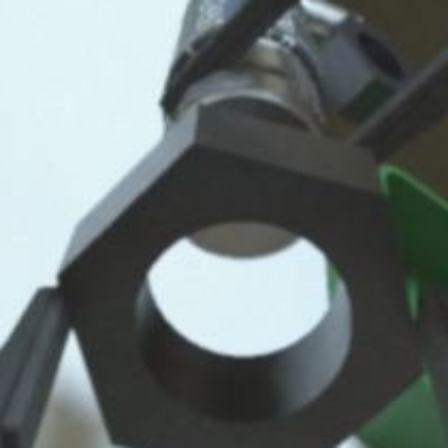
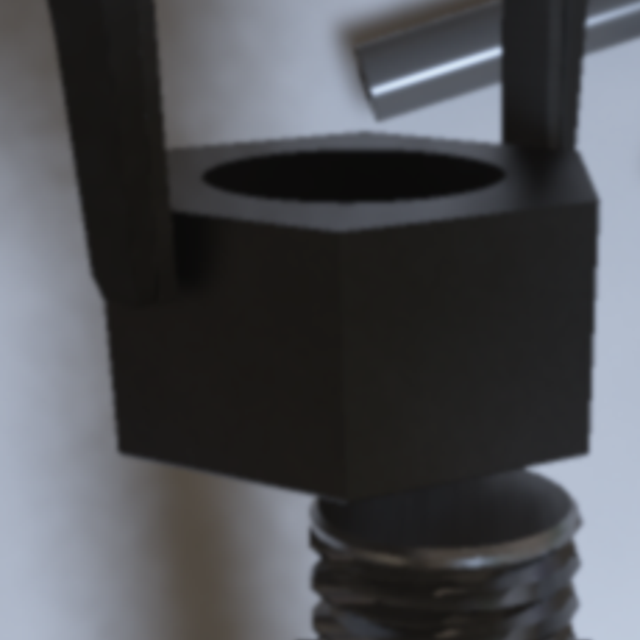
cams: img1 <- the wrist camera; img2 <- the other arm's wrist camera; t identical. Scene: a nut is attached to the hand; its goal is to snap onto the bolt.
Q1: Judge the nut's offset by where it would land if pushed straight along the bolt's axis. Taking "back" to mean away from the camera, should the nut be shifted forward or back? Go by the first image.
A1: forward

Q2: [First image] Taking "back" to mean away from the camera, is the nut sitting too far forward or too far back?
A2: too far back

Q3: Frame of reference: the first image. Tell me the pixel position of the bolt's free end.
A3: [243, 179]

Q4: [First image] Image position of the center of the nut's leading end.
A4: [243, 267]

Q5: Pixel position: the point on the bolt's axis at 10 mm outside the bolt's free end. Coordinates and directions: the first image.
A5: [243, 201]

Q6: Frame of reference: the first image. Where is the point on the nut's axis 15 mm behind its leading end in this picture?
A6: [243, 309]

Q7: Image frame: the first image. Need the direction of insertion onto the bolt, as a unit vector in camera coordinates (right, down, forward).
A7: [0.01, -0.41, 0.91]

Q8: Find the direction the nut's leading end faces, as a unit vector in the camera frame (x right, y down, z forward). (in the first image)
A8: [0.01, -0.41, 0.91]

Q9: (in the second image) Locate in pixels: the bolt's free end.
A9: [444, 501]

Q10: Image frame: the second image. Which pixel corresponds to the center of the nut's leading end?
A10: [359, 414]

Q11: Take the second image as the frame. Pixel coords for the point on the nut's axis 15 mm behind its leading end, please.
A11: [355, 240]

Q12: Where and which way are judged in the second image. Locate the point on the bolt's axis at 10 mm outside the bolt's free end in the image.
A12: [444, 386]

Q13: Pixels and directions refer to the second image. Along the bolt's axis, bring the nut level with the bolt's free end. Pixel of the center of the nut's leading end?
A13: [361, 472]

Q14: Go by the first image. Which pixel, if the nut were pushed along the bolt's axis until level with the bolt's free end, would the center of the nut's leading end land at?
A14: [243, 253]
